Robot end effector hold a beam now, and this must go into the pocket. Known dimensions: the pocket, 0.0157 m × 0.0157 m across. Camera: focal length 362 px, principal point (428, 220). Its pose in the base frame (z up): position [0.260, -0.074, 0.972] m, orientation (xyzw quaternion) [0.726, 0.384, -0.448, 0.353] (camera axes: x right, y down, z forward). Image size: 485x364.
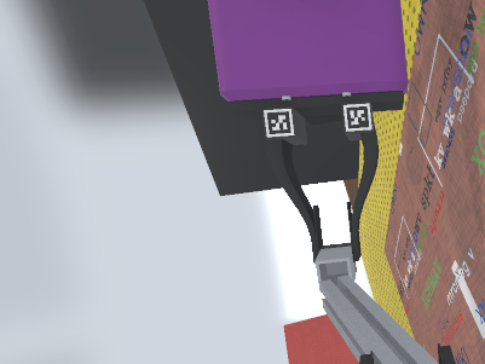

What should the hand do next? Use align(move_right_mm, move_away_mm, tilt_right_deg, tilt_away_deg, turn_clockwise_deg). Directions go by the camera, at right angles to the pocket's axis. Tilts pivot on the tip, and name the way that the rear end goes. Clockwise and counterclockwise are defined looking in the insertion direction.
align(-3.0, -0.5, -20, 10, -1)
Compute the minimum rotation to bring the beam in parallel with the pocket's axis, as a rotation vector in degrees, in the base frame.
[18, -14, -1]
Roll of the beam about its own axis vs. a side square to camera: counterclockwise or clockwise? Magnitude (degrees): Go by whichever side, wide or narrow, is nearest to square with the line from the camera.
28.2 degrees clockwise
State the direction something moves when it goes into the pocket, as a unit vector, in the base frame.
[-0.62, -0.74, -0.26]
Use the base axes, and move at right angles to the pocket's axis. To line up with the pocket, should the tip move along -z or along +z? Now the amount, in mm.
2.4 mm +z
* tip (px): (335, 291)
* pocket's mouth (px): (334, 275)
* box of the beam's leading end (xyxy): [319, 274, 350, 308]
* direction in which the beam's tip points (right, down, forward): [-0.50, -0.17, 0.85]
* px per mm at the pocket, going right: 1.8
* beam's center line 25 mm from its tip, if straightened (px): (329, 315)
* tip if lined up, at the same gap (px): (330, 289)
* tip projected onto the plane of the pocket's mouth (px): (339, 277)
